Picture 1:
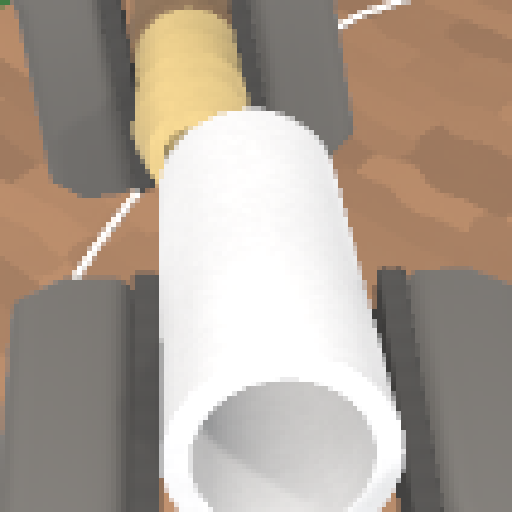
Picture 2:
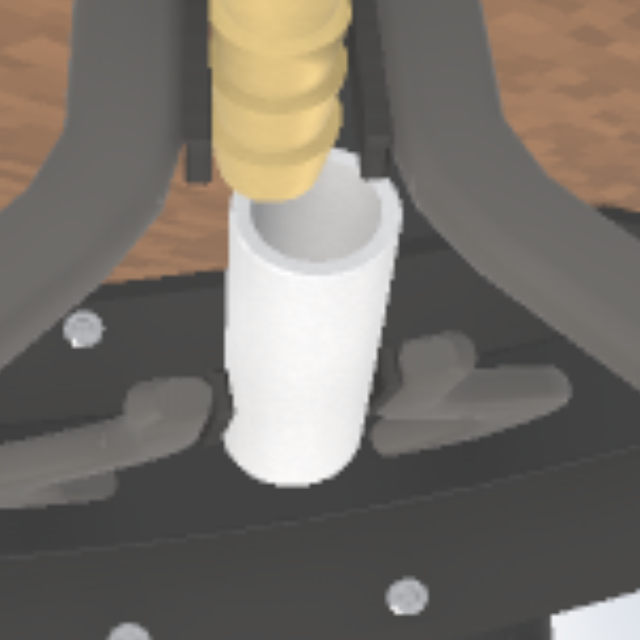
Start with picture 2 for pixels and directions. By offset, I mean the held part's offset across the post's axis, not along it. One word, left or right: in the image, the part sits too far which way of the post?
right
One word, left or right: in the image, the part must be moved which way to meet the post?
left
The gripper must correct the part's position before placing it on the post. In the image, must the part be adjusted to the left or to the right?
To the left
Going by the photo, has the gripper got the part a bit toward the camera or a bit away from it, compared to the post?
A bit away from the camera, 1.0 mm.
